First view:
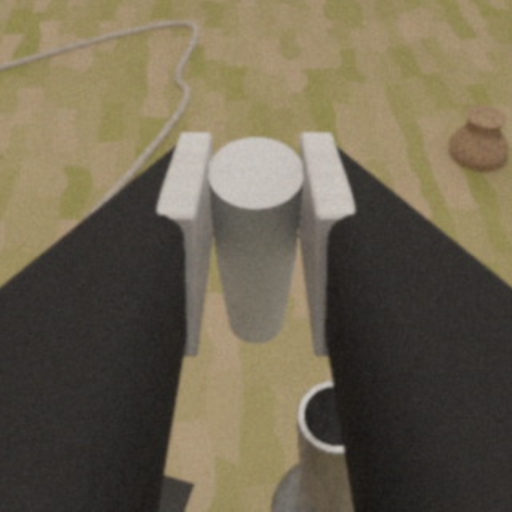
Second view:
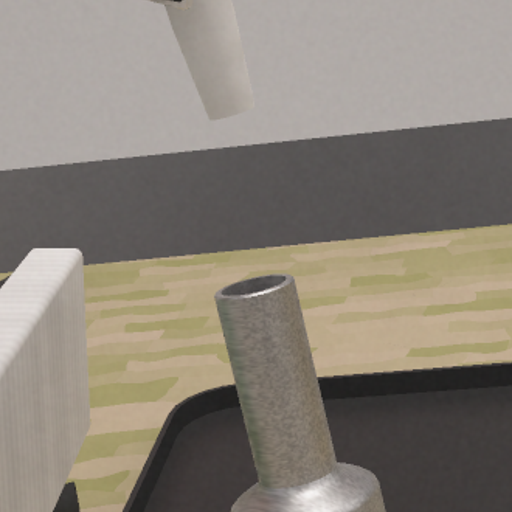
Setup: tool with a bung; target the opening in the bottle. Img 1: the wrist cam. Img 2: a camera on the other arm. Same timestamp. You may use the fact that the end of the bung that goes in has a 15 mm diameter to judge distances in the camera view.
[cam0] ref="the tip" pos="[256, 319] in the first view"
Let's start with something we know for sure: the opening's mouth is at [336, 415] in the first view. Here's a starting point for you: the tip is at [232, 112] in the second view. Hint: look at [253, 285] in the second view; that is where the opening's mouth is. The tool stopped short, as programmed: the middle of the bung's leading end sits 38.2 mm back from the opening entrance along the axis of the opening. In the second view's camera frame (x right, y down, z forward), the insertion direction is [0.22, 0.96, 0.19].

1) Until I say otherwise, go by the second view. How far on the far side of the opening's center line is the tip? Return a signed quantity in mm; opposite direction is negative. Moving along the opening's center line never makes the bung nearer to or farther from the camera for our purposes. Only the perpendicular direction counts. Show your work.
The second view: tip at [232, 112], opening at [253, 285]
The first view: tip at [256, 319], opening at [336, 415]
Let g be the gap along the axis, d the offset away from the second view's camera, and s the offset to the right in the second view
s ≈ 4.3 mm
In the second view it looks 40.7 mm out along the axis: 0.98 g + 0.21 d = 40.7
In the first view it looks -16.7 mm across the axis (right is positive): -0.95 d - 0.32 s = -16.7
Solving: g = 38.1 mm, d = 16.1 mm
Answer: 16.1
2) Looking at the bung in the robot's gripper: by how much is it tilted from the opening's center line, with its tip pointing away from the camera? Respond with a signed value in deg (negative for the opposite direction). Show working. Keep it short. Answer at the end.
If it were straight, the bung would be seen about 85° from end-on
It's seen about 83° from end-on
Its rear end leans 85 - 83 = 2° closer to the camera, so its tip points farther from the camera
Answer: 2
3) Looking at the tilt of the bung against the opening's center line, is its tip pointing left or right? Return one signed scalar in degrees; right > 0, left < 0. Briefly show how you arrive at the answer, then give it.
Tip at [232, 112]
20 mm back along its center line: [206, 30]
If it were straight, that would be at [212, 28]
The difference has a component of 5.9 px left
At about 4.31 px/mm, that's 5.9 / 4.31 = 1.4 mm
Its rear end leans asin(1.4 / 20) = 4° that way, so its tip points right
Answer: 4
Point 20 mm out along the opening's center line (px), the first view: [337, 368]
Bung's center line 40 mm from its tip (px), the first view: [256, 191]
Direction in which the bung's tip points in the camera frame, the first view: [0.00, 0.71, 0.71]
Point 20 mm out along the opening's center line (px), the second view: [233, 201]
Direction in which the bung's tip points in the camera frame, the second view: [0.28, 0.93, 0.23]
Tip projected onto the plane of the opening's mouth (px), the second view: [268, 267]
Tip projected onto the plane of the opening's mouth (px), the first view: [265, 415]
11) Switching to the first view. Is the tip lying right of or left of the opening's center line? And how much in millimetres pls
Left, 16.7 mm
